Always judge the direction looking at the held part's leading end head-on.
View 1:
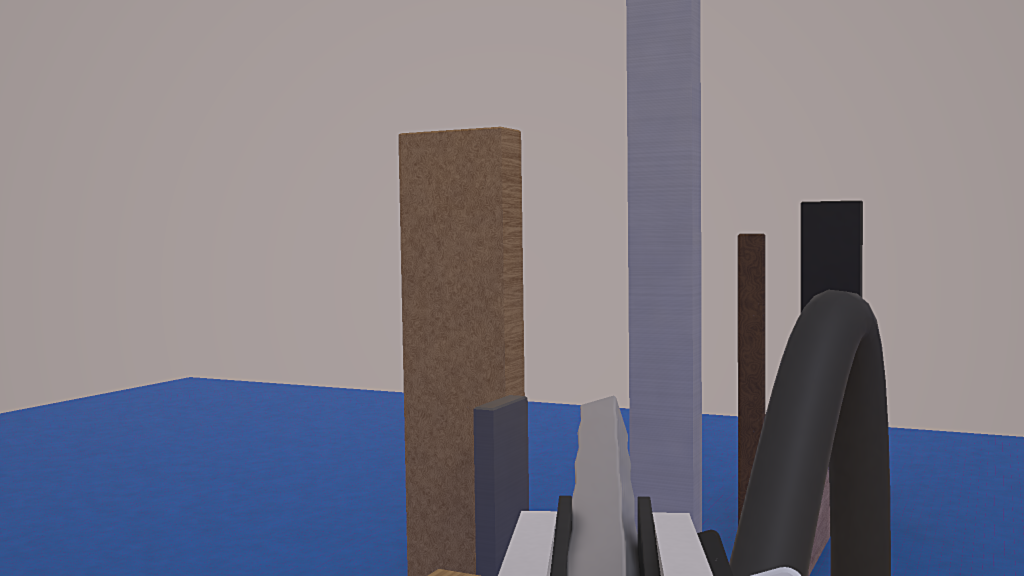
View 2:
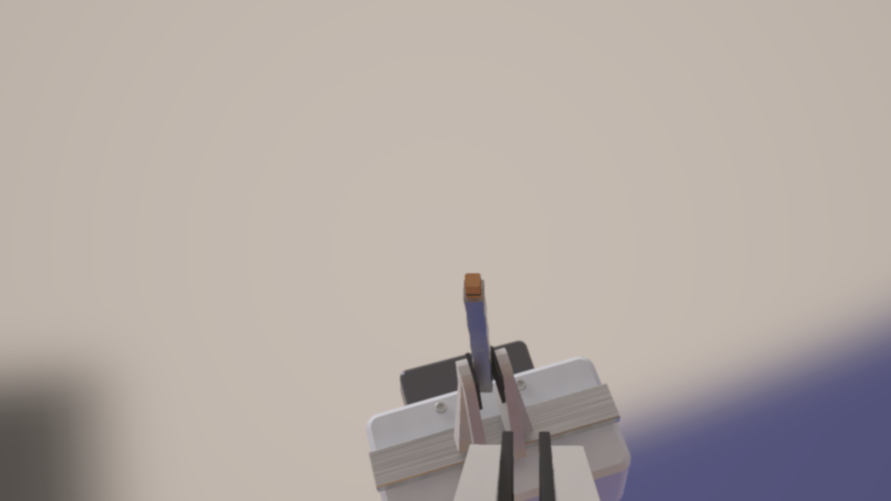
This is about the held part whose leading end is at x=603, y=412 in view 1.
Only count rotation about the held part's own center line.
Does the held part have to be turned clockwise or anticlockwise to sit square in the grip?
Anticlockwise
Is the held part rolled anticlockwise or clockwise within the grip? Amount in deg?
17 degrees clockwise
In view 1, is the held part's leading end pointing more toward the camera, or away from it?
Away
